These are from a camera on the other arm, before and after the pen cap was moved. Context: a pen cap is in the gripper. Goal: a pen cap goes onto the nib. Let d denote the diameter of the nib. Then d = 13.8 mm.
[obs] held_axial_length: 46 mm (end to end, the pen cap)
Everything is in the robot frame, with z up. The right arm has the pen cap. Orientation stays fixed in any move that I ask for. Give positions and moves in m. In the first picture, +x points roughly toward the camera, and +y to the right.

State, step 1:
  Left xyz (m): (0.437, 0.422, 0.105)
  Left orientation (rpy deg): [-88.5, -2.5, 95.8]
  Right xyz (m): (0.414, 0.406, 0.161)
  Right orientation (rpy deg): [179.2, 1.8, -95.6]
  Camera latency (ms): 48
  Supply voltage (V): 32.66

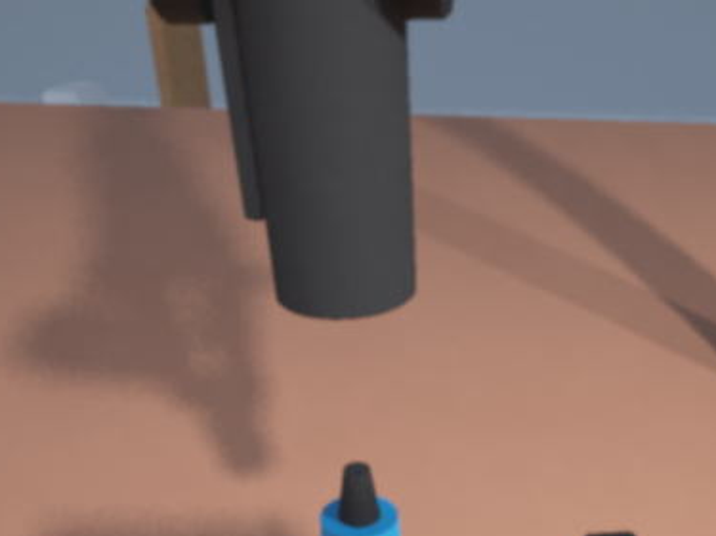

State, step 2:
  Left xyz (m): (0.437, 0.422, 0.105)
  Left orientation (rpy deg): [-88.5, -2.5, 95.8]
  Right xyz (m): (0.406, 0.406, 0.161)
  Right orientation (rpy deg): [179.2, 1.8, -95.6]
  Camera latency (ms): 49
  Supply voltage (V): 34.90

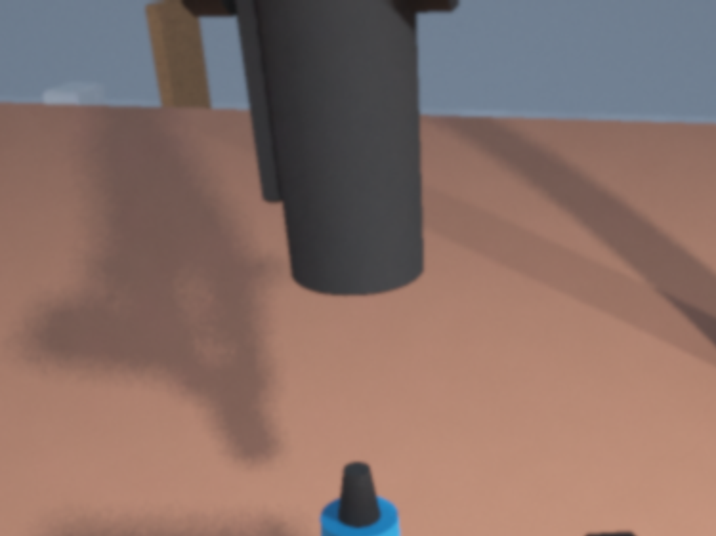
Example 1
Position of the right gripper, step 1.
(0.414, 0.406, 0.161)
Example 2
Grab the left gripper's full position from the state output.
(0.437, 0.422, 0.105)
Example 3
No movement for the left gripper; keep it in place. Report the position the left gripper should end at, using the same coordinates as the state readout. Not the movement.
(0.437, 0.422, 0.105)
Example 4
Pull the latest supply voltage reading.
34.90 V
